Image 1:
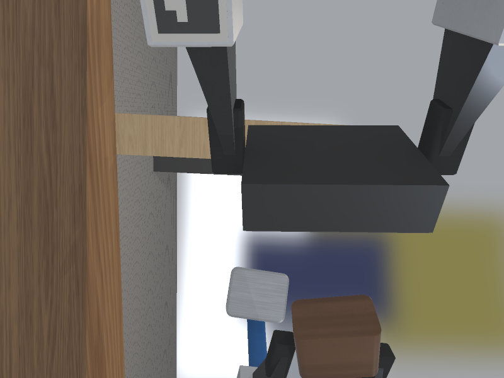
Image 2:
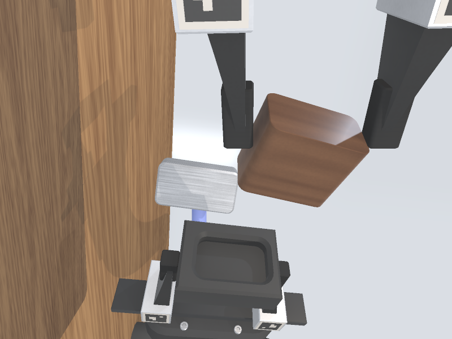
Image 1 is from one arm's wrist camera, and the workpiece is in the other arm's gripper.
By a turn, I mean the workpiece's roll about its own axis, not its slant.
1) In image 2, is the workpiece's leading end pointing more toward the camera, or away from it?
Away
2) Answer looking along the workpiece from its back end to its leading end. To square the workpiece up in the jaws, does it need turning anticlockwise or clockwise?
Clockwise
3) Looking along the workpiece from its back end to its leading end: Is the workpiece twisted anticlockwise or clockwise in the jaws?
Anticlockwise
